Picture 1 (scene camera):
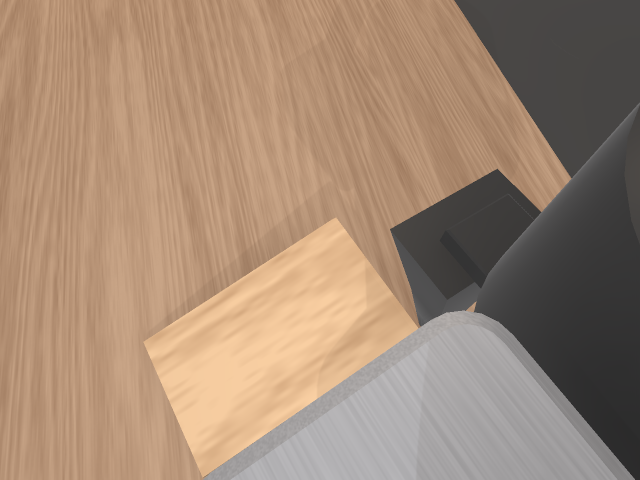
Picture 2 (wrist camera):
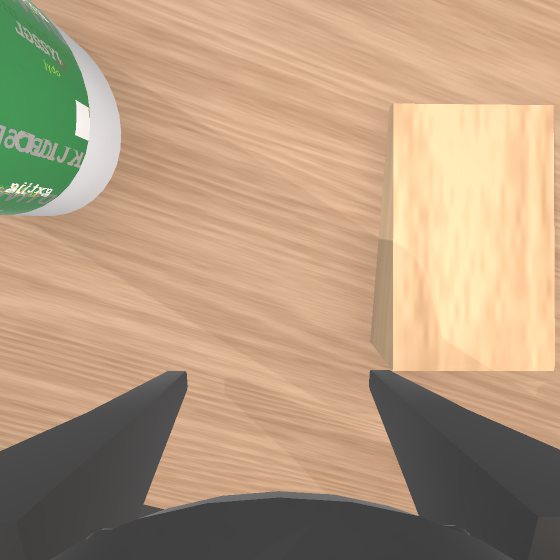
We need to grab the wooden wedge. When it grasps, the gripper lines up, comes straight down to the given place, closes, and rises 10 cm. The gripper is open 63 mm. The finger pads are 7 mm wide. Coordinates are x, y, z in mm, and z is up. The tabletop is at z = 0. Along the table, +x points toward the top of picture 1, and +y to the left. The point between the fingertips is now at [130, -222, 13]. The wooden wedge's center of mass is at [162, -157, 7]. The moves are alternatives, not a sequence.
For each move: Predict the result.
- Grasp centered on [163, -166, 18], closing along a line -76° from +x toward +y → It slips out of the fingers as they lift.
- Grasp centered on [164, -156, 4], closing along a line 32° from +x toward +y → It's held firmly, and lifts cleanly.
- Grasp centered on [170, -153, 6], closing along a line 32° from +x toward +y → A finger hits the wooden wedge on the way in.
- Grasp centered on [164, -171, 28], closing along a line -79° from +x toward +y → The fingers miss it, and close on air.
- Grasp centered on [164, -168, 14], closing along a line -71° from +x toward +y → It slips out of the fingers as they lift.
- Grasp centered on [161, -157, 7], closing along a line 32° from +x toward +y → It's held firmly, and lifts cleanly.
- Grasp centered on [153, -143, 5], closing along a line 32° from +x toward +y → It's held firmly, and lifts cleanly.
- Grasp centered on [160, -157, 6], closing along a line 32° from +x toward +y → It's held firmly, and lifts cleanly.
